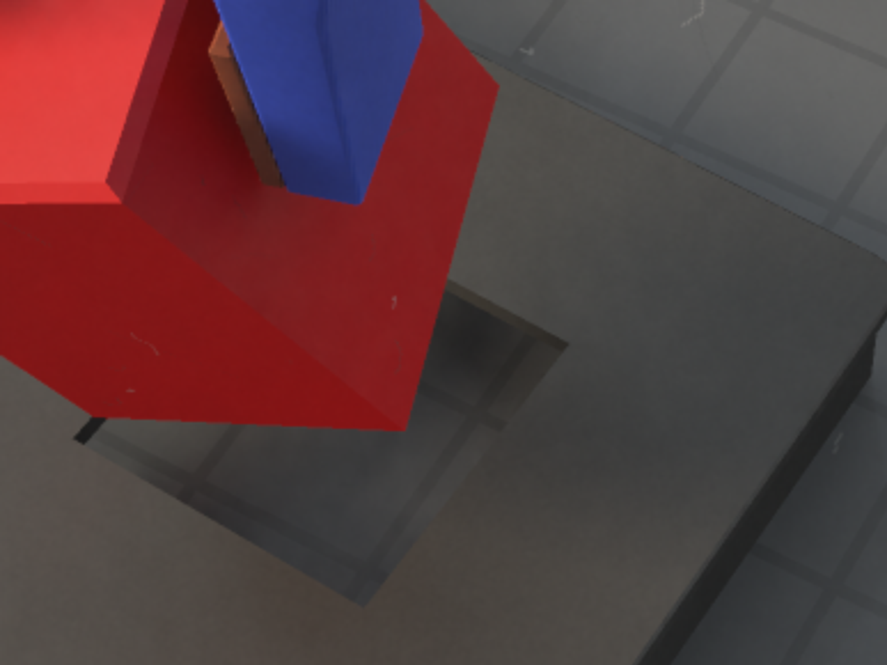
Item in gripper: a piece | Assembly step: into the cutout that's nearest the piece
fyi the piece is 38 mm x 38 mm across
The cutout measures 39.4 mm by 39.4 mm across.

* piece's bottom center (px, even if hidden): (301, 258)
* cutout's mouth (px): (324, 390)
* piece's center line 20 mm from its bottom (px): (186, 159)
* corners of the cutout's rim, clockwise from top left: (289, 193), (569, 343), (363, 608), (72, 438)
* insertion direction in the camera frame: [-0.01, 0.47, 0.88]
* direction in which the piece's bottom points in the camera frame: [0.38, 0.36, 0.85]
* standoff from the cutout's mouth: 0.0242 m
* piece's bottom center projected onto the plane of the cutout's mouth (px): (335, 385)
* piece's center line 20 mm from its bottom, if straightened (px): (268, 134)
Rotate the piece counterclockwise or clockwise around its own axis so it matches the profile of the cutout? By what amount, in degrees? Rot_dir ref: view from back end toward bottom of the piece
18° clockwise
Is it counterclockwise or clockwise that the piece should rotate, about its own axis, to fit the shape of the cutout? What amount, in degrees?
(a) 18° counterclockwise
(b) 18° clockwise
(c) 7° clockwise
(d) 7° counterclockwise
b
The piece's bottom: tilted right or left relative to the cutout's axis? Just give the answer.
right
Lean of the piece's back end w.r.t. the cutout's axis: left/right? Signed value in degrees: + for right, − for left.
-23
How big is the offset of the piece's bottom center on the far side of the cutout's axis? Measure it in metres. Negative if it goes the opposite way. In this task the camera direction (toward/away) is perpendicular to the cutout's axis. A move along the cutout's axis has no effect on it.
+0.0003
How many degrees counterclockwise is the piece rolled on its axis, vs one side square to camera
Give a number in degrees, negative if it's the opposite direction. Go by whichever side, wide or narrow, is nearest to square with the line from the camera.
+32
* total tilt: 24°
